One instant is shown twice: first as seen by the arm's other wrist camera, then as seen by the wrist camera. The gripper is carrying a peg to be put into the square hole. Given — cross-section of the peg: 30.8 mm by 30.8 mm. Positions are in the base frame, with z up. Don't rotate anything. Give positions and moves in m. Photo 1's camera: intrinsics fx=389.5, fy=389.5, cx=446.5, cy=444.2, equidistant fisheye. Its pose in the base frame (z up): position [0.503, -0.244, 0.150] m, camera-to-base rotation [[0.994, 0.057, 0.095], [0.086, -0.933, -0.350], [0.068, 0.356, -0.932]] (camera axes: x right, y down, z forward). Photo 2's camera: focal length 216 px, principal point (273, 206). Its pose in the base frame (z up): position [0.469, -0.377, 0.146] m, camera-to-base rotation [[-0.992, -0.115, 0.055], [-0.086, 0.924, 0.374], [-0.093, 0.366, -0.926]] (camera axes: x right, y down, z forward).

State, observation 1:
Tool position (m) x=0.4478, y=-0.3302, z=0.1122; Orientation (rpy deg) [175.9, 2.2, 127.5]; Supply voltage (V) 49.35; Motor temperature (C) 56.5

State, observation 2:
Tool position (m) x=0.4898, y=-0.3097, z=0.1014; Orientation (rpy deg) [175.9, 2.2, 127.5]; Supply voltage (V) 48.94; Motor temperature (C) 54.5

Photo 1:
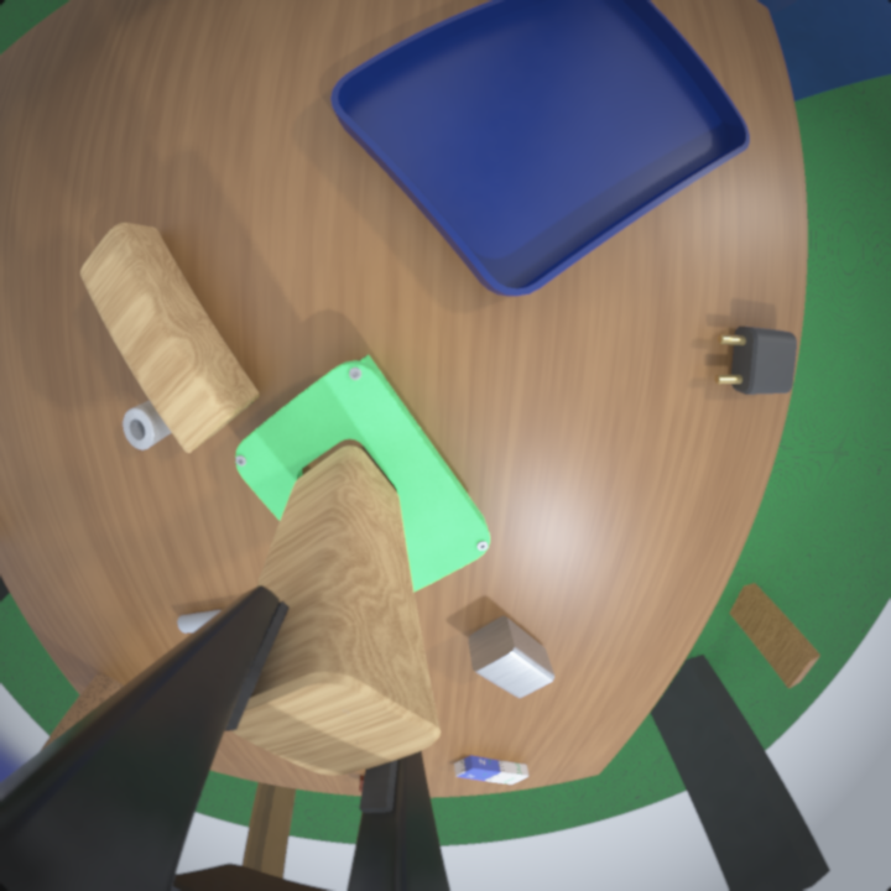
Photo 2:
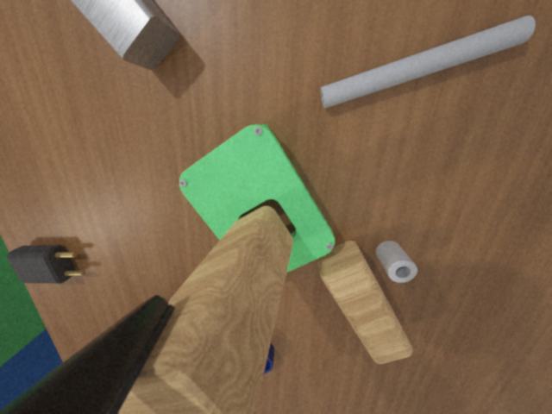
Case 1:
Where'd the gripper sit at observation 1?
x=0.4478, y=-0.3302, z=0.1122
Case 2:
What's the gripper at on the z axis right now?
0.1014 m
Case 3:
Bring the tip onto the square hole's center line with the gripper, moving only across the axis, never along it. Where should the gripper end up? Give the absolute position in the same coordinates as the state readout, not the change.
x=0.4885, y=-0.3106, z=0.1014
